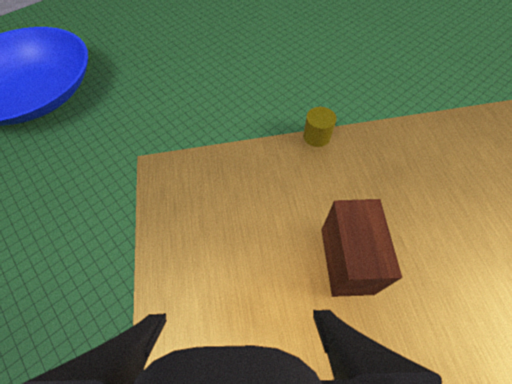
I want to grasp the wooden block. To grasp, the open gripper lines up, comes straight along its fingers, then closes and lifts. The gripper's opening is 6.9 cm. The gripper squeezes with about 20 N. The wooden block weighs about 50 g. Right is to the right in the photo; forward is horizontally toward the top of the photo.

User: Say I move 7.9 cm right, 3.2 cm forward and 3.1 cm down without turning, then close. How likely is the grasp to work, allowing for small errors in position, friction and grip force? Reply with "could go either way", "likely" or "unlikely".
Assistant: likely

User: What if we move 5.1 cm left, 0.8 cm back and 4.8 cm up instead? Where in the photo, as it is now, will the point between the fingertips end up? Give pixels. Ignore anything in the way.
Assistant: [71, 318]

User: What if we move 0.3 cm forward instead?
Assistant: [239, 307]
